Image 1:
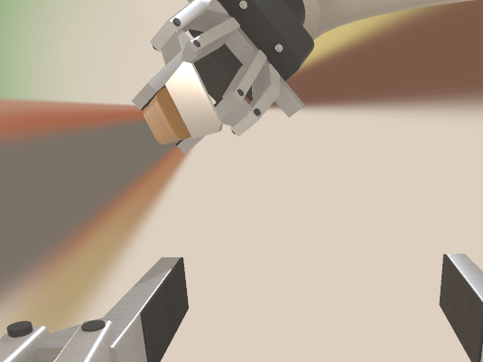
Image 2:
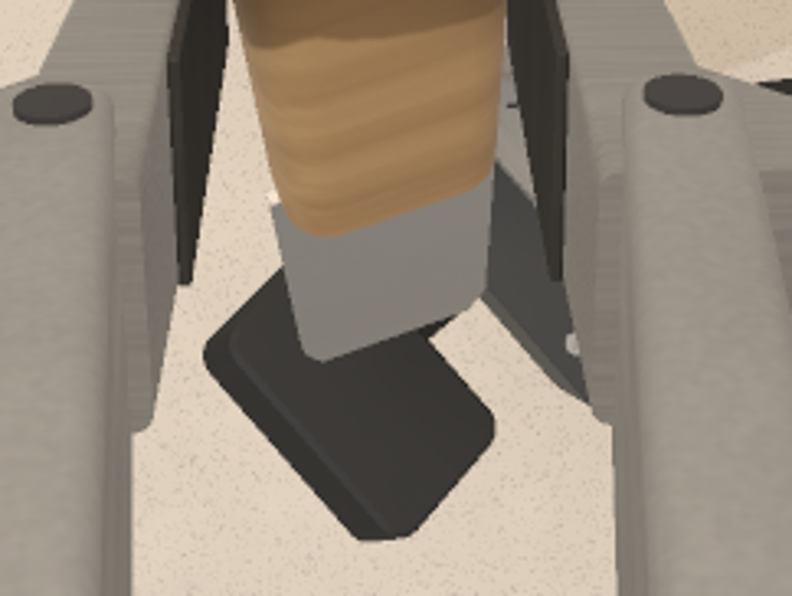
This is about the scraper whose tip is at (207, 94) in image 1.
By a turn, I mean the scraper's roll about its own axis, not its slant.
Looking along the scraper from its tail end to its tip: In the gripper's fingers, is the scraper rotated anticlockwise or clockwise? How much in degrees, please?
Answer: anticlockwise, 19°
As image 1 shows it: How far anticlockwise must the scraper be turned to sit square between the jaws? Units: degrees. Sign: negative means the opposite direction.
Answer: 19
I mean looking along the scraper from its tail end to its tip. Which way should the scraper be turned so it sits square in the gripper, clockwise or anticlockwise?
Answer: clockwise
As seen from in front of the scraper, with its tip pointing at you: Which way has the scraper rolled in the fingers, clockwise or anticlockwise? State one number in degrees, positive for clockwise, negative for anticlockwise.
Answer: 19
